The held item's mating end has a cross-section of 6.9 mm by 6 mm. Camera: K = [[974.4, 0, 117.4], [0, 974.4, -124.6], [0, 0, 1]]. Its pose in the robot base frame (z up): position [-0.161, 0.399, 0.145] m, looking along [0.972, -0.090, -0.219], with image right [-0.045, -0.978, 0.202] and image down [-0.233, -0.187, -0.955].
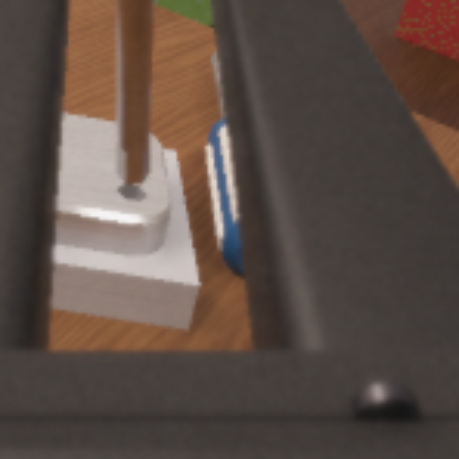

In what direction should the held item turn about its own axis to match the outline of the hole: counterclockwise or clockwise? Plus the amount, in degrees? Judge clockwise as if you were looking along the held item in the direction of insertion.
Unclear from this view: somewhere between 37° clockwise and 7° counterclockwise. A closer look or another angle would help.
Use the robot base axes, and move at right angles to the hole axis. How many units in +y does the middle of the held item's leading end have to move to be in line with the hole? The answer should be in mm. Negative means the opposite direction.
-5.4
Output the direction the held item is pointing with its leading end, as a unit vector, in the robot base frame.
[0.30, -0.21, -0.93]
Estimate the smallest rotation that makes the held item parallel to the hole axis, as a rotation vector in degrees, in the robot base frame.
[12, 18, 0]
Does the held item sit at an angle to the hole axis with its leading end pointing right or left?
right
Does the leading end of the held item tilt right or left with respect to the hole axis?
right
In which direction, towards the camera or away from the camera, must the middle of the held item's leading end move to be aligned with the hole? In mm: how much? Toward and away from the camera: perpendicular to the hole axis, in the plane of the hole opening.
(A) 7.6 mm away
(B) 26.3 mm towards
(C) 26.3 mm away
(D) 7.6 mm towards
C
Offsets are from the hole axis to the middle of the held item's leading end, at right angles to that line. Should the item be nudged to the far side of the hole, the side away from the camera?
Yes
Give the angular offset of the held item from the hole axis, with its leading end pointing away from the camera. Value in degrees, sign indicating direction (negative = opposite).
20
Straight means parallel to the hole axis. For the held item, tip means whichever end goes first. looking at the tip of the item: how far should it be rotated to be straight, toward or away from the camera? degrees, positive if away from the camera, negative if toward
-20°
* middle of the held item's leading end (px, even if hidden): (133, 174)
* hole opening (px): (132, 192)
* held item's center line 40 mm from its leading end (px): (135, 26)
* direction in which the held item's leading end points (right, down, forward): [0.00, 0.86, 0.52]
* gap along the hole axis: 19.3 mm
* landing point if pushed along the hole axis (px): (114, 254)
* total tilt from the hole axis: 21°
